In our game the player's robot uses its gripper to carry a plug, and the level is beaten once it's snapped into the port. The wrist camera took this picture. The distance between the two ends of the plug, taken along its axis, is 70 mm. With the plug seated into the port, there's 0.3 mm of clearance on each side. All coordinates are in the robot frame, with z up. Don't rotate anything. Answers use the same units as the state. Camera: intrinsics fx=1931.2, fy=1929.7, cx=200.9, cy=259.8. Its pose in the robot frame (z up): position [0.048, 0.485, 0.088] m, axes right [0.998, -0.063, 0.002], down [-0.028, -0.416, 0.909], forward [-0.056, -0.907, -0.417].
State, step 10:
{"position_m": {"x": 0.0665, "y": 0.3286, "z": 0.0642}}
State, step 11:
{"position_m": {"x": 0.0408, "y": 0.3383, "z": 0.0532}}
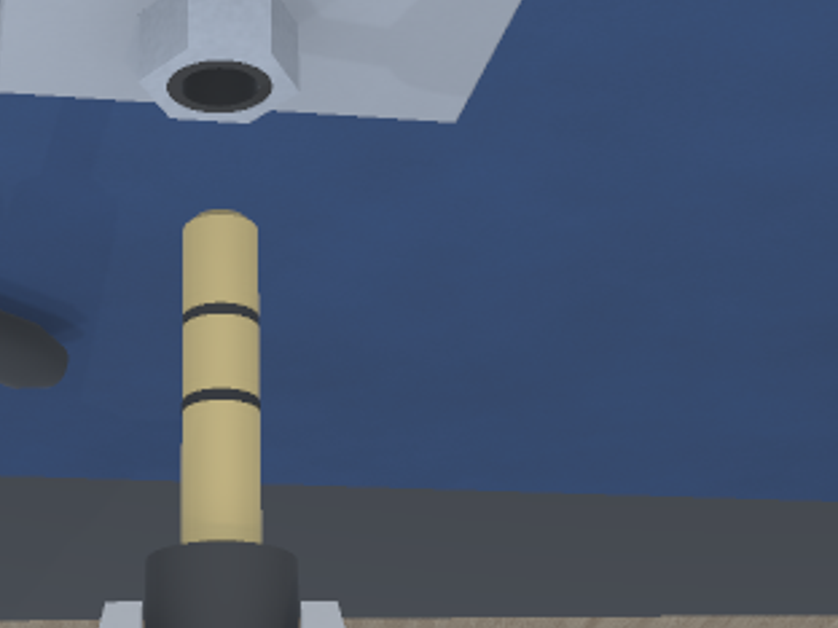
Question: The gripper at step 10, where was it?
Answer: {"x": 0.0665, "y": 0.3286, "z": 0.0642}

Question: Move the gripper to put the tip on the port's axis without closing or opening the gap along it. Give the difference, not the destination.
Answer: {"x": 0.0000, "y": 0.0001, "z": 0.0000}

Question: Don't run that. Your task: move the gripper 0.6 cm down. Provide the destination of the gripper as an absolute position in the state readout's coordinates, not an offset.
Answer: {"x": 0.0408, "y": 0.3383, "z": 0.0472}
